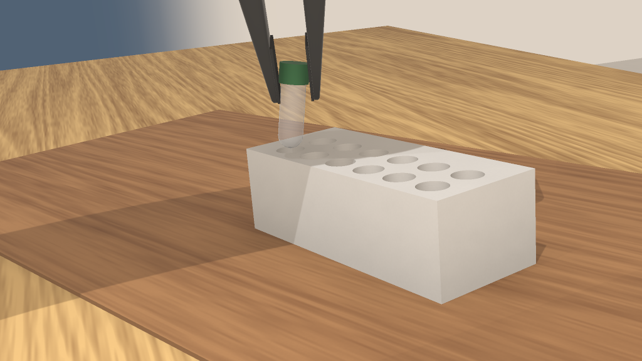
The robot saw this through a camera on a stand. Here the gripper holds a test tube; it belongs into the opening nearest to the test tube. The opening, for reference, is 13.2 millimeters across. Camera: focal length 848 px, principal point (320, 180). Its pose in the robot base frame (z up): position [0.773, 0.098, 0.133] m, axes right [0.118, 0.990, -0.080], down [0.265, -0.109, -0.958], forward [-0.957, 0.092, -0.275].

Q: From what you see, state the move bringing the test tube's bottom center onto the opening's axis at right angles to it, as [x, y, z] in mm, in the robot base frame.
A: [-1.6, 0.2, 0.0]
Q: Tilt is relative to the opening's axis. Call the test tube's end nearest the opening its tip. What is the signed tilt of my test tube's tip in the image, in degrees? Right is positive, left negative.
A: -8°
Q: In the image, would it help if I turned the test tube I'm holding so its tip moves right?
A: Yes
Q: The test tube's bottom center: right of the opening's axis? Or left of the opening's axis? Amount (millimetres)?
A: left, 0.1 mm
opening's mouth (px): (290, 149)
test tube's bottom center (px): (289, 147)
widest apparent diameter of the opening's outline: 28 px
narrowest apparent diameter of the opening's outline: 7 px
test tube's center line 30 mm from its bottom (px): (293, 82)
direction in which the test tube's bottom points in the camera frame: [-0.06, 0.97, 0.24]
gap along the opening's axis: 1.4 mm
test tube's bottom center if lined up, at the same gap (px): (290, 146)
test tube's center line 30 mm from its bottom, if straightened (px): (283, 83)
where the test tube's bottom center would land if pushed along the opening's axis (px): (290, 150)
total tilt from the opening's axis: 9°
